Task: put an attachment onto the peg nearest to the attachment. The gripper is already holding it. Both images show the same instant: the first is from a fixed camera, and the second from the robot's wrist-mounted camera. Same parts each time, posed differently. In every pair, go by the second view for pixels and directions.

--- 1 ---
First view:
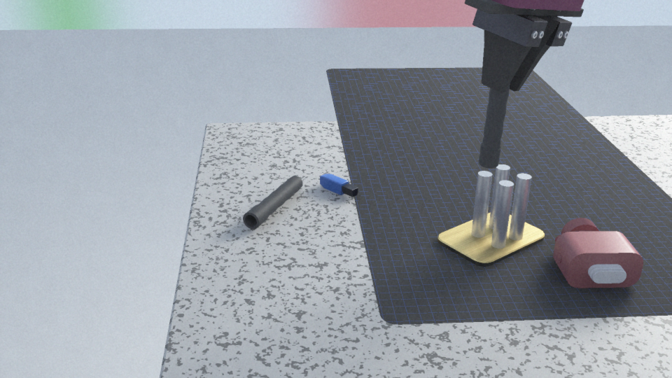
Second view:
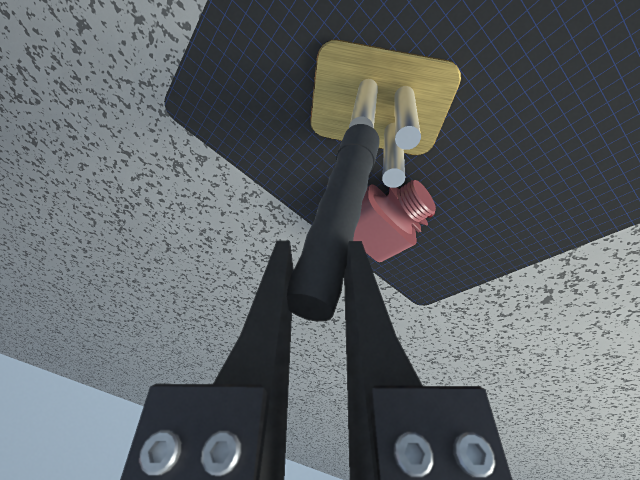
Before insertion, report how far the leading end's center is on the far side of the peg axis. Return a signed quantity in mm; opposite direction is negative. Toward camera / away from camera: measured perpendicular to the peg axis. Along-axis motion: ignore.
1
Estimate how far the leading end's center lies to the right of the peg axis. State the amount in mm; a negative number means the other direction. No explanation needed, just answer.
1
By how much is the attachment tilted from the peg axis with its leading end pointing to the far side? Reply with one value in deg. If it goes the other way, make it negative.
-5
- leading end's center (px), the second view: (361, 140)

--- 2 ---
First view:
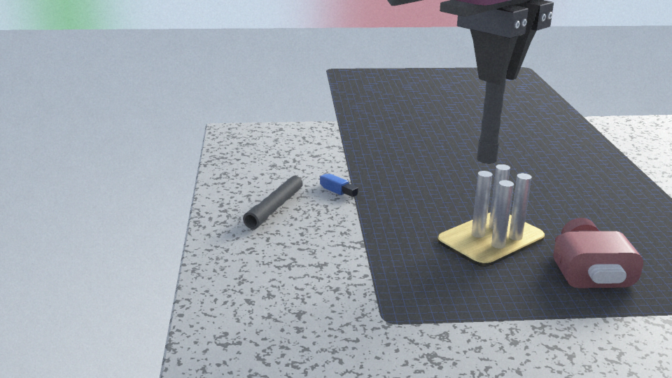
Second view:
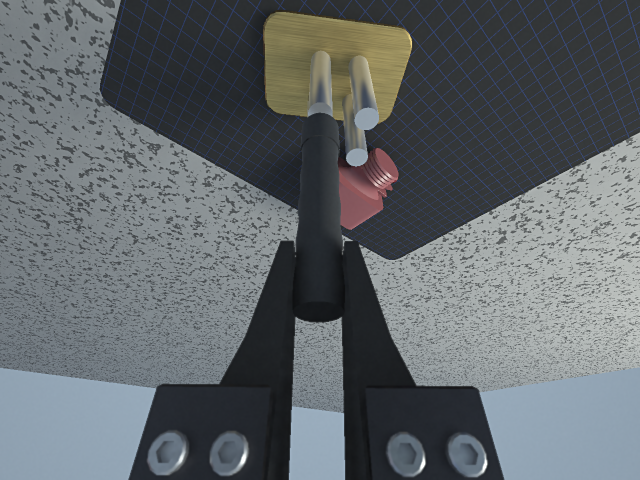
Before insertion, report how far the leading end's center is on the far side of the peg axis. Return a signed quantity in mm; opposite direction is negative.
0
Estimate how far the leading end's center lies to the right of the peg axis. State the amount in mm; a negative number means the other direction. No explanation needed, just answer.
0
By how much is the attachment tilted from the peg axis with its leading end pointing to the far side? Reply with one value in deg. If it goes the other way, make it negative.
0
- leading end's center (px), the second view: (320, 129)

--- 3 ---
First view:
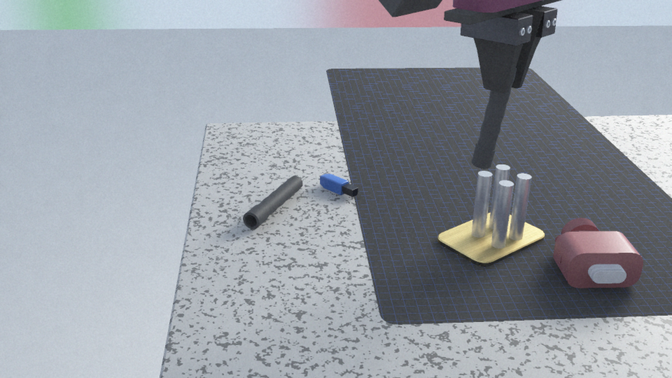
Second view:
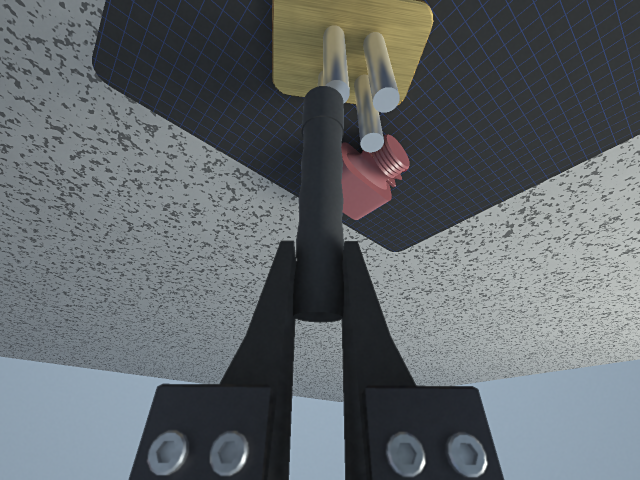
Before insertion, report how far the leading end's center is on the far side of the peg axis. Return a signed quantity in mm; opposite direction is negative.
-1
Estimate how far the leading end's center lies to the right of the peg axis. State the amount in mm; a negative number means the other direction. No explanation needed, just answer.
-5
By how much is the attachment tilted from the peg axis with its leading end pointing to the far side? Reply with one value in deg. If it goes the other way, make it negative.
-9
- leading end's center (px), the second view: (323, 103)

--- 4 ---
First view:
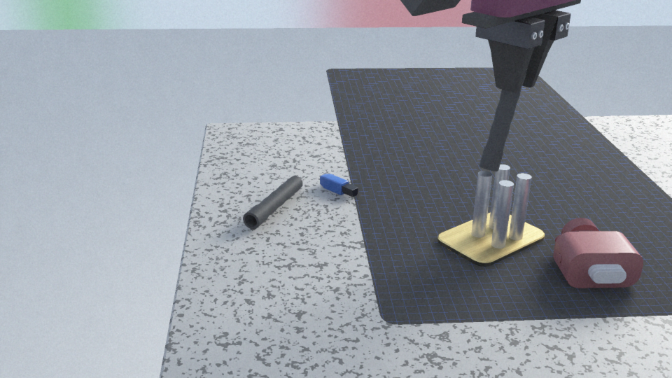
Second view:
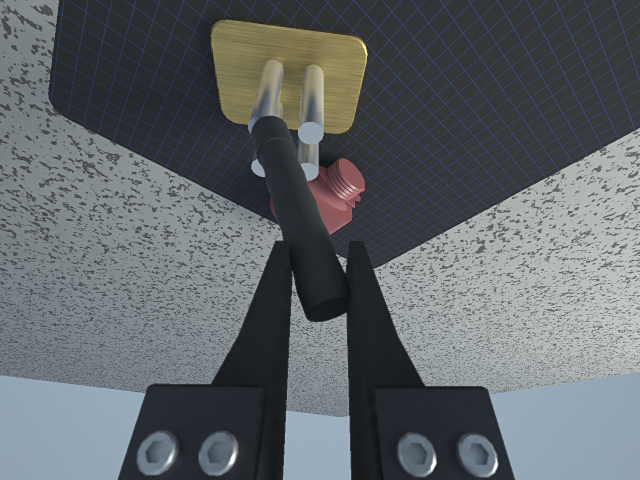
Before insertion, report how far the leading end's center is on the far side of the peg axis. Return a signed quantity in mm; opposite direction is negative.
-1
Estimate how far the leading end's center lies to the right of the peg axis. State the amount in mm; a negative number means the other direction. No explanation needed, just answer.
4
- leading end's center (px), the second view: (269, 132)
